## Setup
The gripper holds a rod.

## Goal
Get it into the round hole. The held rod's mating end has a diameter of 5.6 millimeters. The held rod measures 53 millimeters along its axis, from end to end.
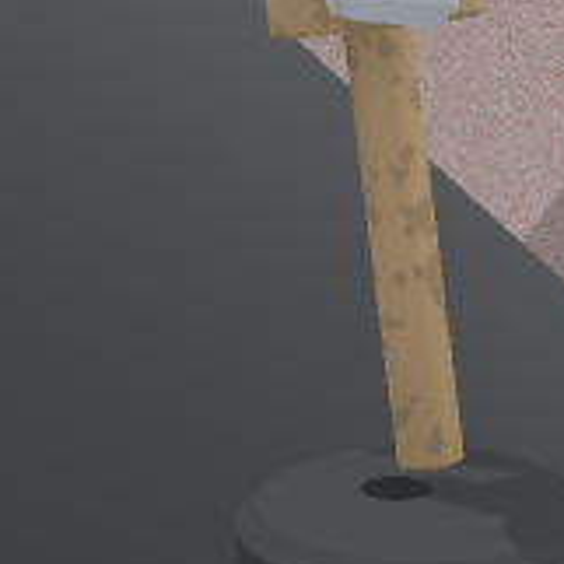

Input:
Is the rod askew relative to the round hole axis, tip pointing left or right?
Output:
Right

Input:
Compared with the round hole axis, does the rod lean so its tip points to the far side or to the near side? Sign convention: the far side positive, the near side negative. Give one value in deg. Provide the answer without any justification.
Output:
-4.2

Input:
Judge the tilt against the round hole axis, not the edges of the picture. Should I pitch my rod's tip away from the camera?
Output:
Yes.

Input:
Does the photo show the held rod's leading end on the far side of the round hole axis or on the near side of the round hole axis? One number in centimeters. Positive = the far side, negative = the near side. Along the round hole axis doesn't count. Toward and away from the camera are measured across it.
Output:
0.09

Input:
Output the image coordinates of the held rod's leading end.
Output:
[431, 464]

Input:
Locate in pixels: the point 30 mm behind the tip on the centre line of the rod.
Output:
[387, 110]

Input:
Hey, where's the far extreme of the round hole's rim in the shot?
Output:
[396, 476]

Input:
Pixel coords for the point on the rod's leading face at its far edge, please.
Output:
[431, 457]

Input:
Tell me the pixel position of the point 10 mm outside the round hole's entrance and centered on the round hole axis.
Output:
[397, 373]

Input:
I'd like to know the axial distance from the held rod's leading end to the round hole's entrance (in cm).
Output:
0.18 cm

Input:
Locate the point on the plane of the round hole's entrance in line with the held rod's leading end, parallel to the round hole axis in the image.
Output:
[431, 484]
